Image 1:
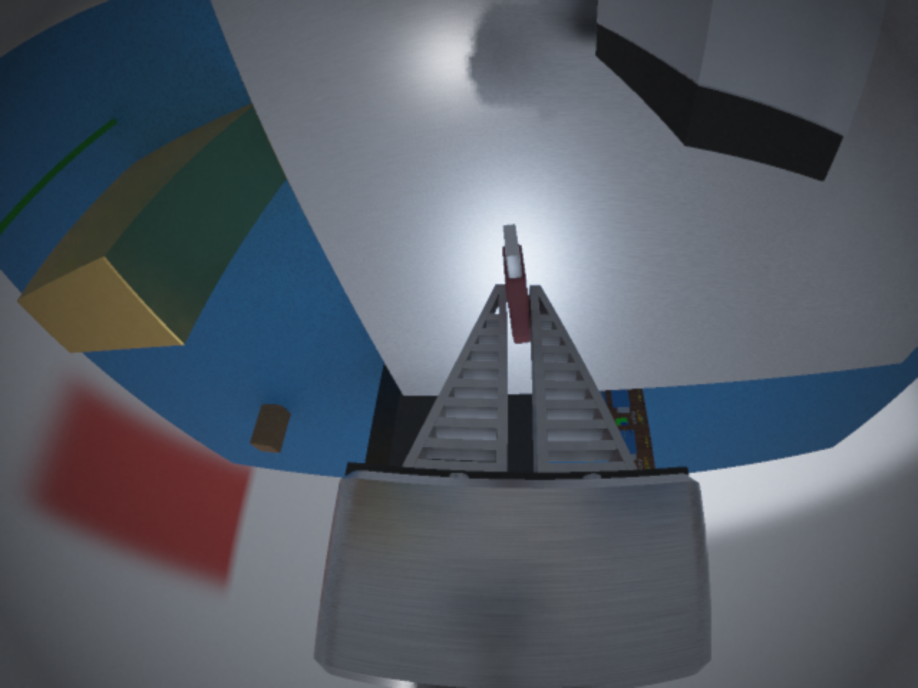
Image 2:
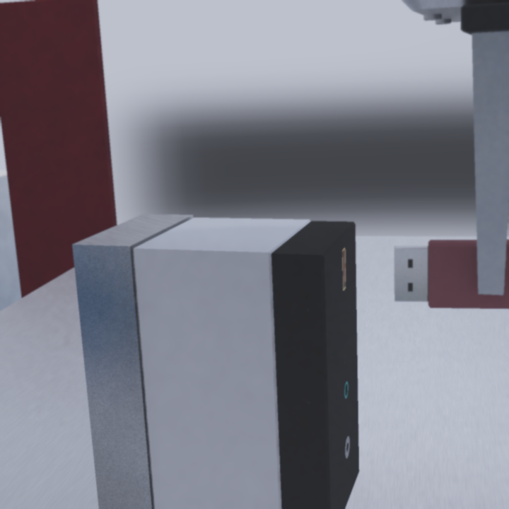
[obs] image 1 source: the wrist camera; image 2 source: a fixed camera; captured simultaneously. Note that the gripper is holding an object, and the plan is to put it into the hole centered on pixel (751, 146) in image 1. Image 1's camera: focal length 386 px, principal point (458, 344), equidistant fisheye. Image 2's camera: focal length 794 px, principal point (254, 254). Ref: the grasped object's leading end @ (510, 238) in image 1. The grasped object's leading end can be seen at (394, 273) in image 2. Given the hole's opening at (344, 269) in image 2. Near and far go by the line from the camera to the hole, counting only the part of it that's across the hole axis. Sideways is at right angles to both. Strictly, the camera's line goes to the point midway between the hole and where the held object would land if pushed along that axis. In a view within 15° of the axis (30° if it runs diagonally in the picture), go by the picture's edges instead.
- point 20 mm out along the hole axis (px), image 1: (736, 187)
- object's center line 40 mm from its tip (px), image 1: (519, 314)
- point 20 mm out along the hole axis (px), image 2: (388, 270)
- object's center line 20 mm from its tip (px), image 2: (459, 273)
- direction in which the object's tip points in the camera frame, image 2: [-0.98, 0.00, 0.19]
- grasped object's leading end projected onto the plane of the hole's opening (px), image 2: (284, 269)
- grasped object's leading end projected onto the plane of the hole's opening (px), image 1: (513, 141)

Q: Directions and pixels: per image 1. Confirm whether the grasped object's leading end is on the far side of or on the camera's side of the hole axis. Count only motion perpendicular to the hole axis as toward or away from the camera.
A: camera's side

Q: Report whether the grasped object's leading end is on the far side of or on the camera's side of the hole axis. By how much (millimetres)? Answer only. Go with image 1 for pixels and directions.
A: camera's side, 61.1 mm

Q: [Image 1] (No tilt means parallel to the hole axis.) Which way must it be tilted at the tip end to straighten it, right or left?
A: right

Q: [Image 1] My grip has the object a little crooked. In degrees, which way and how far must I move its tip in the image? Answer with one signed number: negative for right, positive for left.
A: -6°

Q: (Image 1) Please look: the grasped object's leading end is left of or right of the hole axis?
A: left
